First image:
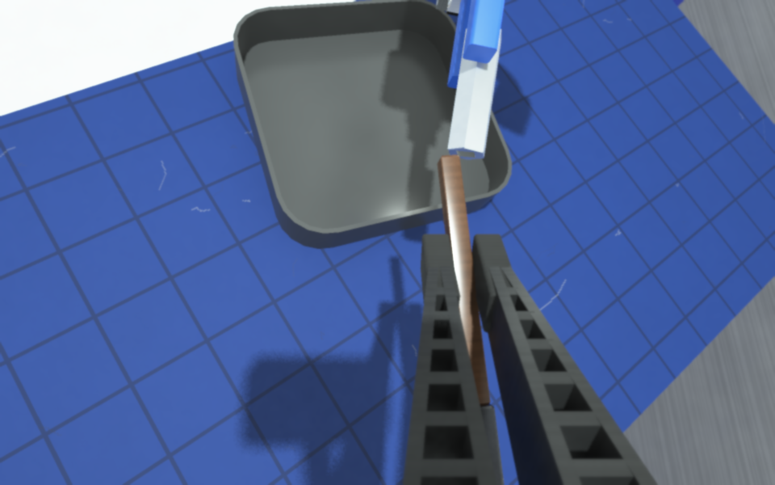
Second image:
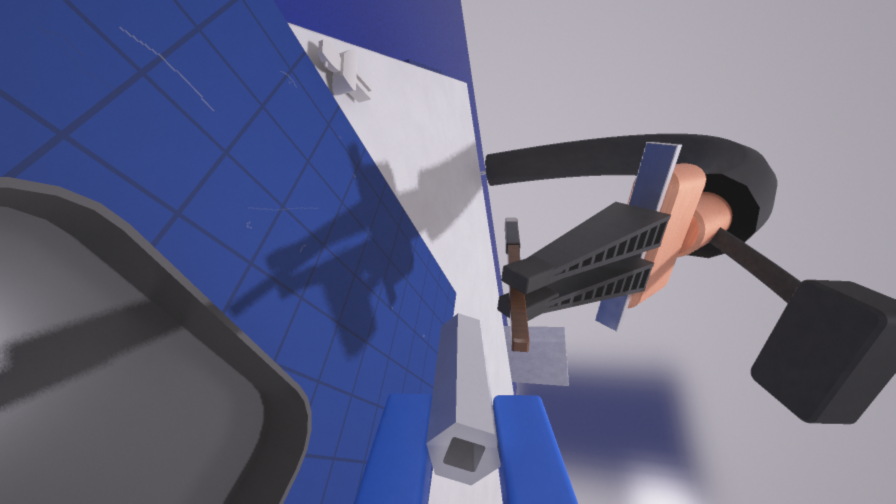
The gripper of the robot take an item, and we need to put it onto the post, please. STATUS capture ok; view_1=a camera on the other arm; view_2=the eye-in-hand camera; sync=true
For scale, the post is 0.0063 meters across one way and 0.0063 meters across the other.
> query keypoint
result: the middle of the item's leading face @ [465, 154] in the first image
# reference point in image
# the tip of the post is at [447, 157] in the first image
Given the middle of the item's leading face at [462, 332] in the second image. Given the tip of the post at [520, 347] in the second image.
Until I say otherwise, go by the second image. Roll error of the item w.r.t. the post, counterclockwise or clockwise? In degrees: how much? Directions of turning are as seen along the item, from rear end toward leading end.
Clockwise, 19°
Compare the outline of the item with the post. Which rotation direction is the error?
Clockwise
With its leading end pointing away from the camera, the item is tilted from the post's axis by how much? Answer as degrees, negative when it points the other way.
14
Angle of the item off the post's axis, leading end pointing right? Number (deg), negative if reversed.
-6
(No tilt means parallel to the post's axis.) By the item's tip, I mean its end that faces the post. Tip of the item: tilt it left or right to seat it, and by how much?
Right by 6°
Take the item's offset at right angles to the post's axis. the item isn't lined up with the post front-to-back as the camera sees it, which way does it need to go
back, away from the camera
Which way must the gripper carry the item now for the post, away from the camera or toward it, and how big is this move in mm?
Away from the camera, 12.6 mm.
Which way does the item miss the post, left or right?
left
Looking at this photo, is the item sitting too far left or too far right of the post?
It's sitting too far left.
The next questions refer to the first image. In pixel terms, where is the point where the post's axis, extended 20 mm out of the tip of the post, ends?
[441, 101]
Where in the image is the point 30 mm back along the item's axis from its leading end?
[477, 78]
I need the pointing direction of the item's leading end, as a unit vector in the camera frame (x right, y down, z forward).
[-0.16, 0.98, -0.08]
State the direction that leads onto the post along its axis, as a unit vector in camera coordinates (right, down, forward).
[0.09, 0.98, -0.16]
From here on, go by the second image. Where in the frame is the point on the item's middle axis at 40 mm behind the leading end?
[463, 423]
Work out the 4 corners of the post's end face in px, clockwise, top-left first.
[513, 341], [528, 342], [527, 352], [512, 351]
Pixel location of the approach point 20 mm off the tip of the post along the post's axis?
[524, 393]
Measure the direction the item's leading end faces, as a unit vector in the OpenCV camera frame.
[0.05, -0.25, 0.97]
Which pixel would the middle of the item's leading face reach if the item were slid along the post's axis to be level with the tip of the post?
[464, 317]
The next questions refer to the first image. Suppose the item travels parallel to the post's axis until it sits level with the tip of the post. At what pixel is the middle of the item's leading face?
[468, 175]
